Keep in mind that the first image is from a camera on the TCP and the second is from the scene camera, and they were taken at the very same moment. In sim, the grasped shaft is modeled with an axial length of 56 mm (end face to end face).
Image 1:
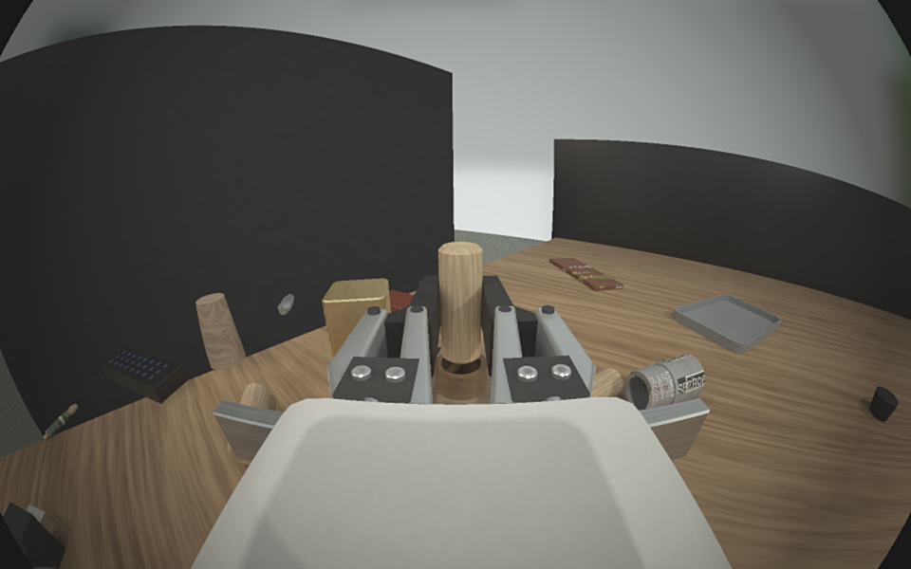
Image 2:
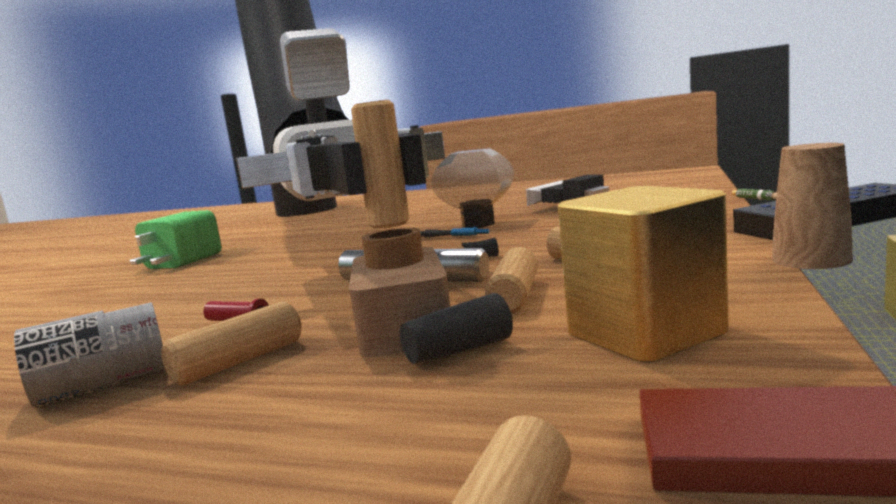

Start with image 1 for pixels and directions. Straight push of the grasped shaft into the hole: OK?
Yes. It's lined up and straight, so push it straight in.
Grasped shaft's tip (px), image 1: (461, 355)
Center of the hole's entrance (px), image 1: (460, 362)
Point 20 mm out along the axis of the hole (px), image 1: (460, 328)
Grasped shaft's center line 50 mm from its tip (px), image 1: (460, 259)
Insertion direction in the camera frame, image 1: [0.01, 0.95, 0.32]
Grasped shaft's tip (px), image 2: (389, 225)
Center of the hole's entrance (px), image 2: (390, 233)
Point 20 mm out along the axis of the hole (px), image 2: (384, 191)
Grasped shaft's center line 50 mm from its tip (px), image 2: (373, 115)
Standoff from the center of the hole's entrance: 4.1 mm
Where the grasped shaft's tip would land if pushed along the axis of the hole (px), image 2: (390, 233)
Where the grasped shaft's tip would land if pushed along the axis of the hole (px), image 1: (461, 362)
